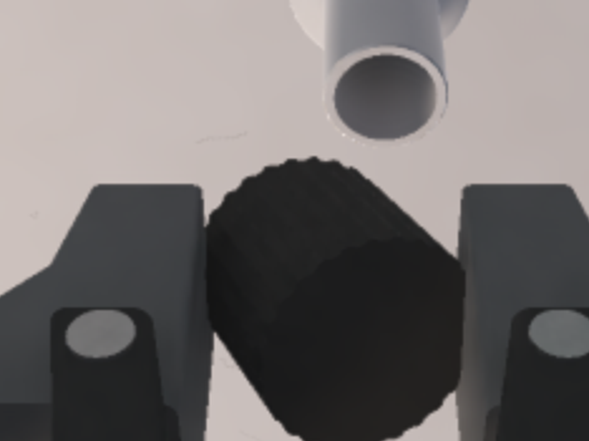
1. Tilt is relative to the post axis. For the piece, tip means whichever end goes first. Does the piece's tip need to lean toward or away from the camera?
It needs to lean toward the camera.
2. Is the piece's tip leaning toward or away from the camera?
It's leaning away from the camera.
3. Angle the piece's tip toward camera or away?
toward
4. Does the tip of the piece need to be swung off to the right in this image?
Yes.
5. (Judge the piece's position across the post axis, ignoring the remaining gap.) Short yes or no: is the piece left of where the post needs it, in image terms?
Yes
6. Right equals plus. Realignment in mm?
8.4 mm
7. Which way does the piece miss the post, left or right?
left
